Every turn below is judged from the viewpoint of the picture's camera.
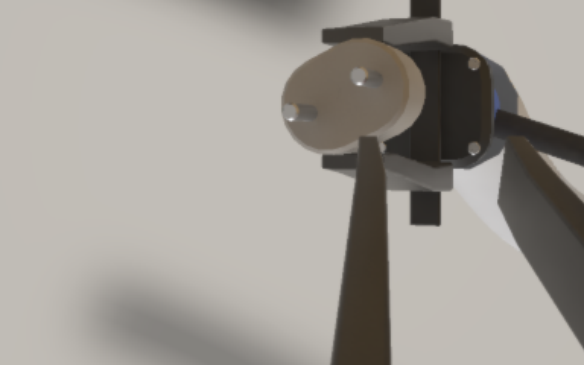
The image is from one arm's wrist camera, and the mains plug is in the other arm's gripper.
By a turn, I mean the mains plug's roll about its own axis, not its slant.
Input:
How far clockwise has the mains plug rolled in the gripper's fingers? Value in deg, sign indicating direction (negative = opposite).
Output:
-26
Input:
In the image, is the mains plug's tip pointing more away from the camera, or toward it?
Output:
toward
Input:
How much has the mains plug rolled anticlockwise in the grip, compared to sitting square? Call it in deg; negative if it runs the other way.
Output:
26
